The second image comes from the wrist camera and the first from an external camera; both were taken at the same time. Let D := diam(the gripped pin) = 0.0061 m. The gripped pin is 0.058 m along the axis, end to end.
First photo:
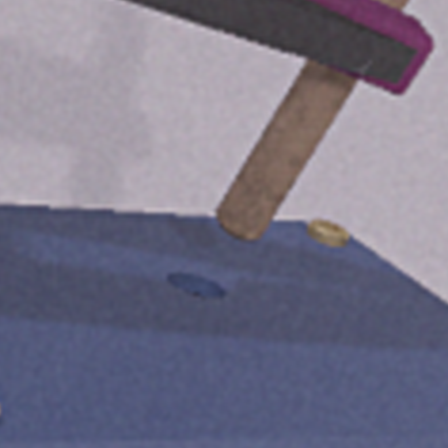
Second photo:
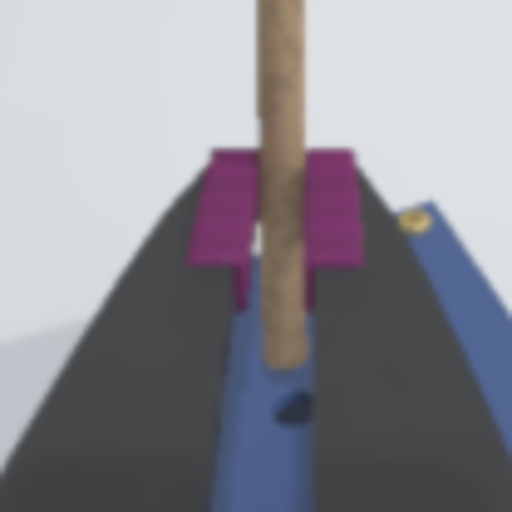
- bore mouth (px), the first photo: [196, 285]
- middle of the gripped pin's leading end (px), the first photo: [233, 230]
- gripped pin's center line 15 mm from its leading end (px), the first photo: [300, 122]
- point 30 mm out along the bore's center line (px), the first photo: [274, 36]
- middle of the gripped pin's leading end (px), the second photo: [285, 362]
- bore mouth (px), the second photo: [295, 409]
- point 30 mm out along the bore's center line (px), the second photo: [255, 250]
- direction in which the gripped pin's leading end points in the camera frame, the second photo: [0.00, 0.95, 0.31]
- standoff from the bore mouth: 7.2 mm
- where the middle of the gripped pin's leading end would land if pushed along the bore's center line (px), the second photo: [293, 396]
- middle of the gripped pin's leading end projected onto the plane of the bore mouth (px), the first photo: [215, 287]
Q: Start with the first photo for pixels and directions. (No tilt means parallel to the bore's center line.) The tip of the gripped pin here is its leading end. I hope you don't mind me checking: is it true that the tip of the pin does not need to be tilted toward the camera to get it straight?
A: No
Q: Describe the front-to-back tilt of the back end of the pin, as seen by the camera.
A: Leaning toward the camera
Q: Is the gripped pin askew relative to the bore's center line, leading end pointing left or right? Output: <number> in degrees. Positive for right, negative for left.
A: -13
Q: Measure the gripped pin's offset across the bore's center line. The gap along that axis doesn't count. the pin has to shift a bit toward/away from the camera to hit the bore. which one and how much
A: toward, 1.2 mm
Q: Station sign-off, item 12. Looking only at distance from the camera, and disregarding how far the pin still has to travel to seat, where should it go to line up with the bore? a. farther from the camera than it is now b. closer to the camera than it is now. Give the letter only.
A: b
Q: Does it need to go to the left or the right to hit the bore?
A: left
